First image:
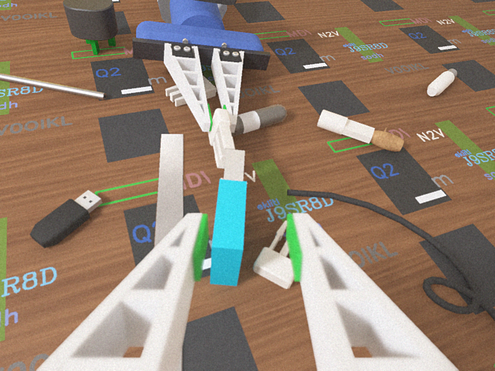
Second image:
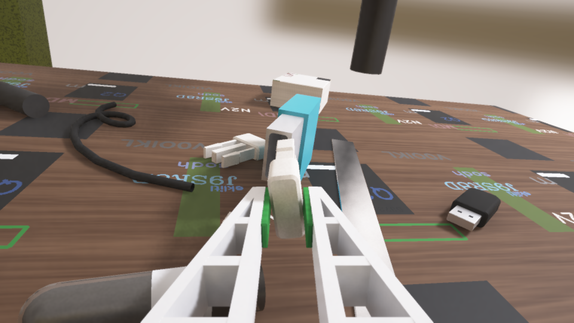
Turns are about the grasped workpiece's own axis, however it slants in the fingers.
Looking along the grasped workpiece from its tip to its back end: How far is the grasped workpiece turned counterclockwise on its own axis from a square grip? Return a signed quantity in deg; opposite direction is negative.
-7
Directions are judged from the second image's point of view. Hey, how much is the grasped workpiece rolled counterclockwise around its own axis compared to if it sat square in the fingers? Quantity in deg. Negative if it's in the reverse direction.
7
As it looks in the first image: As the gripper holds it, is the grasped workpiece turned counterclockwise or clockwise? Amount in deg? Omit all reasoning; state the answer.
7° clockwise
